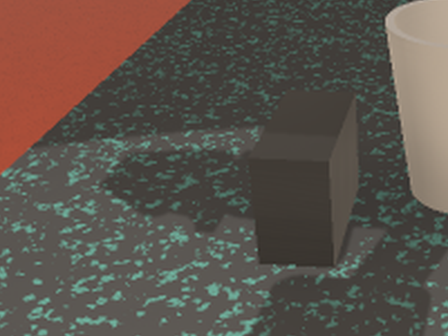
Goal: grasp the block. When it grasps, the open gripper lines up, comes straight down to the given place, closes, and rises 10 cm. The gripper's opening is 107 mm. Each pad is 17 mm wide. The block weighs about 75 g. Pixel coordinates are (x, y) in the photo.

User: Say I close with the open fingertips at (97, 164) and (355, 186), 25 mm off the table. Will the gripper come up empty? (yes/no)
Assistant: no
